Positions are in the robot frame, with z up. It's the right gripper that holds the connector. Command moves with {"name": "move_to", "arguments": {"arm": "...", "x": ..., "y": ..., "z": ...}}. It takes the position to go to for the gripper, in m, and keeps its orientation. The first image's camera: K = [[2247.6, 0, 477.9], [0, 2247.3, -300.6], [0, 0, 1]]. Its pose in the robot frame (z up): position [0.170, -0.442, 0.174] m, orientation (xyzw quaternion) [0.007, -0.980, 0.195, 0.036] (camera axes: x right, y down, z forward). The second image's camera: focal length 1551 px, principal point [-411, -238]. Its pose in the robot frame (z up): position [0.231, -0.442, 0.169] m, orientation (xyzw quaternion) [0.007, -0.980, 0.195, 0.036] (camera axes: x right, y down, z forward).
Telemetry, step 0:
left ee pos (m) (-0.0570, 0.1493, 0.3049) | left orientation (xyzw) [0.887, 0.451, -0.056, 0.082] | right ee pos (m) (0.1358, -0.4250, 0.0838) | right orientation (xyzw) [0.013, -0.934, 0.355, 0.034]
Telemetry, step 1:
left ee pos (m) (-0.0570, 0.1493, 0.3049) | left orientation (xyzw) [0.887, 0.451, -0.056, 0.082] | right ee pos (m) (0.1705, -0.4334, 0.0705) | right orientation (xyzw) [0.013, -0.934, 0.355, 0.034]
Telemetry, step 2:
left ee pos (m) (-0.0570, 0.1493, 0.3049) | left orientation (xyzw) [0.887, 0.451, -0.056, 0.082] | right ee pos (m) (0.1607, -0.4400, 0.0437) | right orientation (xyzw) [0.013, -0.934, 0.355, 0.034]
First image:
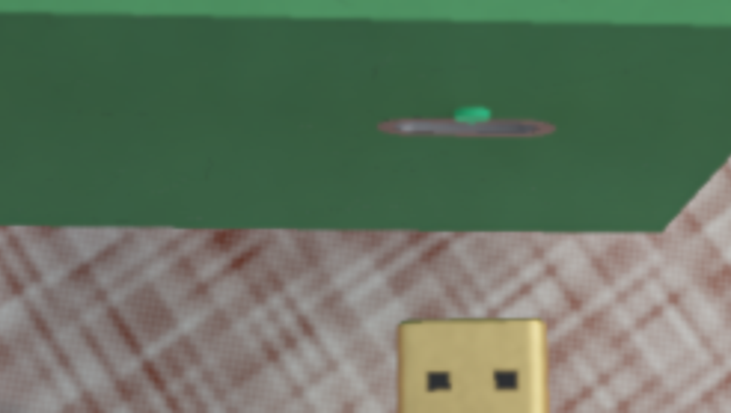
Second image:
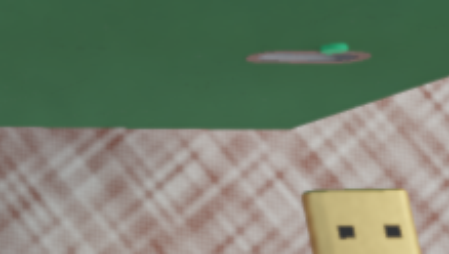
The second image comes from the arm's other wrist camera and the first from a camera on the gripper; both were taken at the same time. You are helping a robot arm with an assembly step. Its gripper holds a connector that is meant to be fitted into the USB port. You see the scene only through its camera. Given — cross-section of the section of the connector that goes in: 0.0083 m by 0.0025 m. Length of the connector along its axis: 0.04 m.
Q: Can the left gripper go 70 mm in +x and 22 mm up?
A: {"name": "move_to", "arguments": {"arm": "left", "x": 0.0130, "y": 0.1493, "z": 0.3269}}
